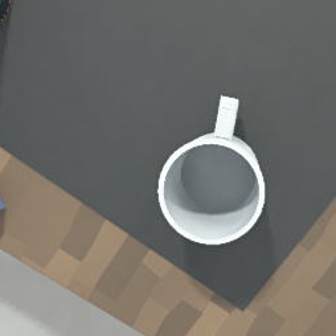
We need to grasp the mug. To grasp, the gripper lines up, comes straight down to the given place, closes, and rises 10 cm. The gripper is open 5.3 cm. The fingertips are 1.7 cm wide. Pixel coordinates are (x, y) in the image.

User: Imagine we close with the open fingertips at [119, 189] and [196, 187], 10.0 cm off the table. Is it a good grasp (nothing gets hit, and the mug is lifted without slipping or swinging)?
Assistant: No.
